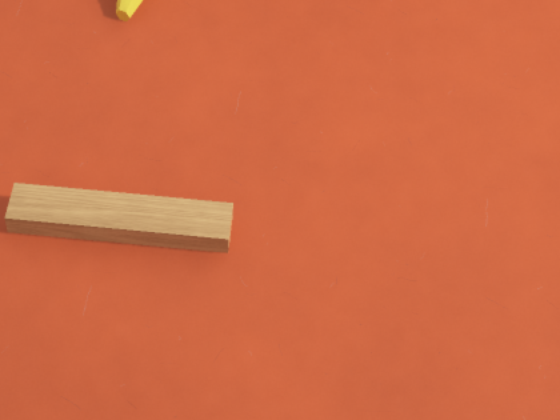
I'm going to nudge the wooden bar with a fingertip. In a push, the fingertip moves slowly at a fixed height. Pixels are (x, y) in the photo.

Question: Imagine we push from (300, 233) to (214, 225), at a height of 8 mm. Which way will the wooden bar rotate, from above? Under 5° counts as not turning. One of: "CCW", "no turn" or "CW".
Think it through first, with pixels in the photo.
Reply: In the photo, it goes mostly left.
The center of mass is at (120, 217).
The push's line passes through the center of mass.
Pushing left, through the center of mass, slides it with almost no turn.
Answer: no turn
